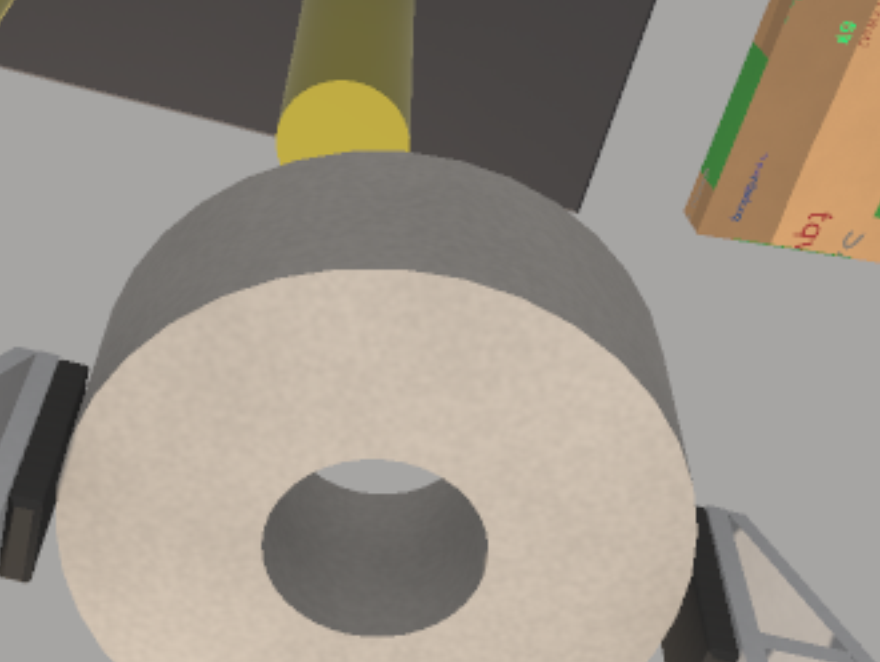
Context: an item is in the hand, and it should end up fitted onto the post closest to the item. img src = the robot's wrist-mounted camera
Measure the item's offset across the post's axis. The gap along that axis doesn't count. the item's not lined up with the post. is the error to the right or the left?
to the right
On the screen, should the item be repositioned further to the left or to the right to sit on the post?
It should be repositioned further to the left.
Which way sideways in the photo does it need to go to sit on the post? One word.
left
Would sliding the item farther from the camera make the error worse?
No
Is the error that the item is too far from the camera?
No
